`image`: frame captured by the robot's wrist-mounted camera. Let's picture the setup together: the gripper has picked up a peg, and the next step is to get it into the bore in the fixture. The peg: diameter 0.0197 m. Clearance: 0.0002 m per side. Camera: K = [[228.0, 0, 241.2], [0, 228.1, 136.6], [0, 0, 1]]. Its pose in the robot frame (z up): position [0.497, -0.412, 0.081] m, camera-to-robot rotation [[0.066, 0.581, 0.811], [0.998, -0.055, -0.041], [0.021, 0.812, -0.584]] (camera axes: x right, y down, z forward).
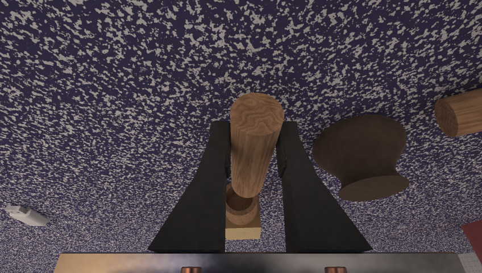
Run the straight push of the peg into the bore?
Not yet. Tilt the peg's tail end 4° left and 4° to the far side, pivoting on its tip. Shift the peg 6.2 mm left and 0.7 mm to the far side. Then guide it straight in.
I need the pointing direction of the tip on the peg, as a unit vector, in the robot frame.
[0.99, -0.10, -0.07]
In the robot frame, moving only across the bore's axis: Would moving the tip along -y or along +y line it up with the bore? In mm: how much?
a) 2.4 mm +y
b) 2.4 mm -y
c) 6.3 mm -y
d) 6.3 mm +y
c
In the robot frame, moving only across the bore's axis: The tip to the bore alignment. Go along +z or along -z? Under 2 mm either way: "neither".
neither
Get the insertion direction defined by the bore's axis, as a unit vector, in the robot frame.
[1.00, -0.02, 0.00]
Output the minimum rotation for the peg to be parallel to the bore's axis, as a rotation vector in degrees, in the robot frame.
[0, -4, 4]
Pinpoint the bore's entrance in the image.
[239, 197]
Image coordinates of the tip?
[247, 182]
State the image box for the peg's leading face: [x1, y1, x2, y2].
[231, 168, 262, 197]
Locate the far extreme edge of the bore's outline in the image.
[238, 184]
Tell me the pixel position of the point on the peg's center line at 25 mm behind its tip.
[249, 165]
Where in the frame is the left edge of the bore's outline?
[225, 198]
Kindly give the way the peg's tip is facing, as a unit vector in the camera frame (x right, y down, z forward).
[-0.03, 0.52, 0.85]
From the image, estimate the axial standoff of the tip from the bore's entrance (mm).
25.3 mm
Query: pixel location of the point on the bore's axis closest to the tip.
[237, 182]
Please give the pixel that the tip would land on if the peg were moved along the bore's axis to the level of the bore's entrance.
[248, 197]
